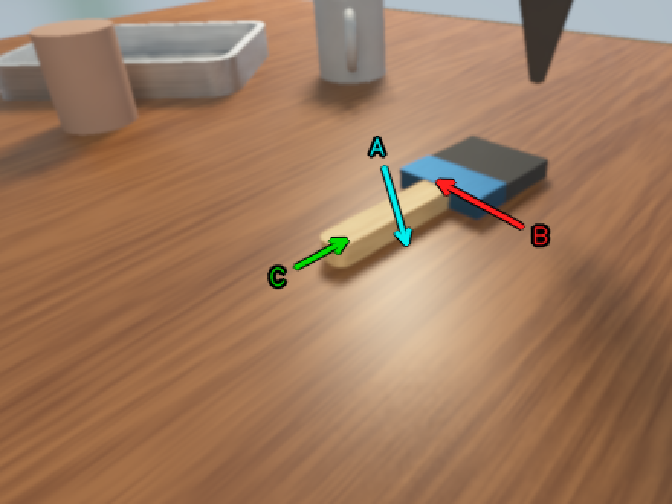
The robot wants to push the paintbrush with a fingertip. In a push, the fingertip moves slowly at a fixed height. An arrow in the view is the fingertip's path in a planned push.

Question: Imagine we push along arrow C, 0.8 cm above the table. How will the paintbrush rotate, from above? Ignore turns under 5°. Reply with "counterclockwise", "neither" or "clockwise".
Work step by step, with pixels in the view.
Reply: The push goes from [296, 267] to [345, 240].
In the view, it goes mostly right.
The center of mass is at [448, 187].
The push's line passes through the center of mass.
Pushing right, through the center of mass, slides it with almost no turn.
Answer: neither
